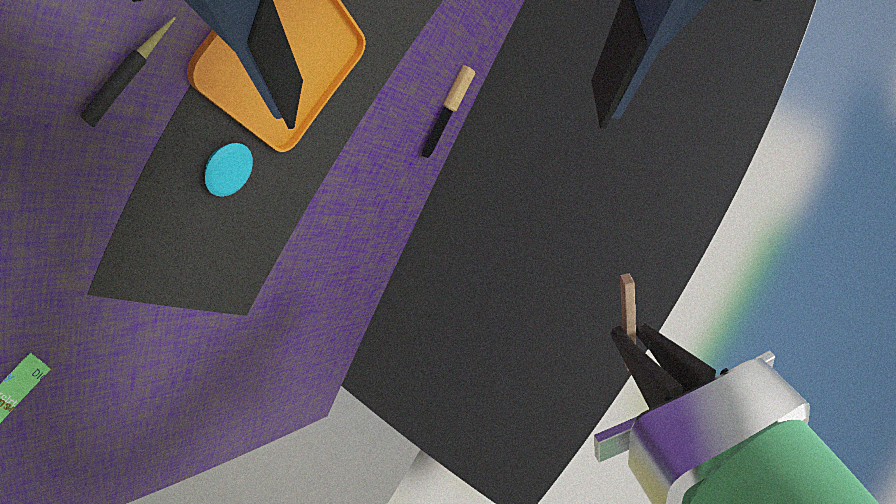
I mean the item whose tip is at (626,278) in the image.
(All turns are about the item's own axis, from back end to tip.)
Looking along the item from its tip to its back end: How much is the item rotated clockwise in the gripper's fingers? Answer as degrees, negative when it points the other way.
12.1
